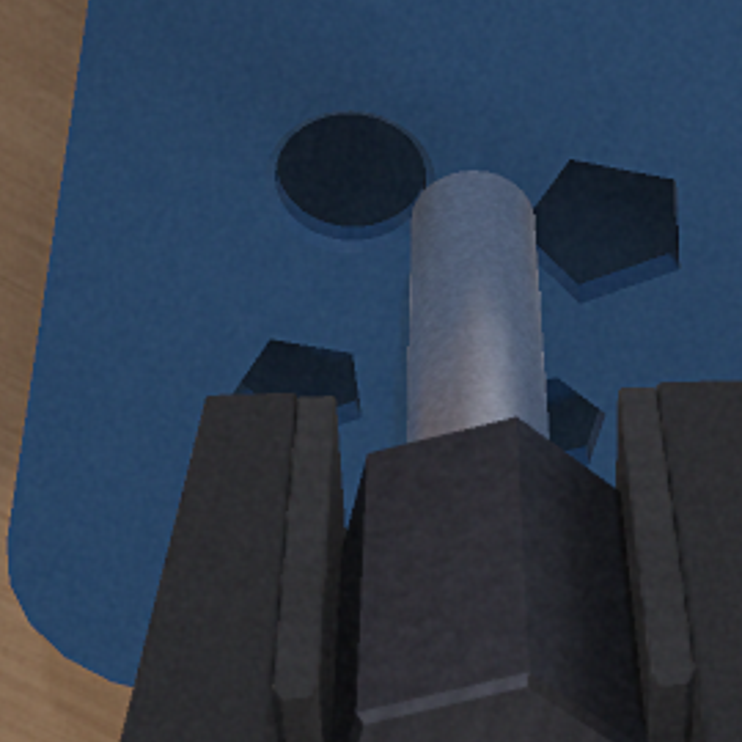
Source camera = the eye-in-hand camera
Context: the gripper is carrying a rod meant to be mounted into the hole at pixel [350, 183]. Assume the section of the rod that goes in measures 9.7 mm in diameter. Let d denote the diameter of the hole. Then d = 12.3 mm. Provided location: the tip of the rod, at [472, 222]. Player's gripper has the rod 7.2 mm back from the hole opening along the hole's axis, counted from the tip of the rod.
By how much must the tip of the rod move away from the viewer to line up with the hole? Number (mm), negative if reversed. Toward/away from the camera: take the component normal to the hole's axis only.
1.2
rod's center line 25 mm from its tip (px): [477, 425]
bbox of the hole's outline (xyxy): [274, 119, 426, 245]
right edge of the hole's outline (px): [426, 185]
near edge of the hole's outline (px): [350, 118]
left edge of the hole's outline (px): [274, 181]
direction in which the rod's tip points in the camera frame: [-0.06, -0.56, 0.82]
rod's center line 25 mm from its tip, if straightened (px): [477, 425]
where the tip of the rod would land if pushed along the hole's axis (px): [471, 173]
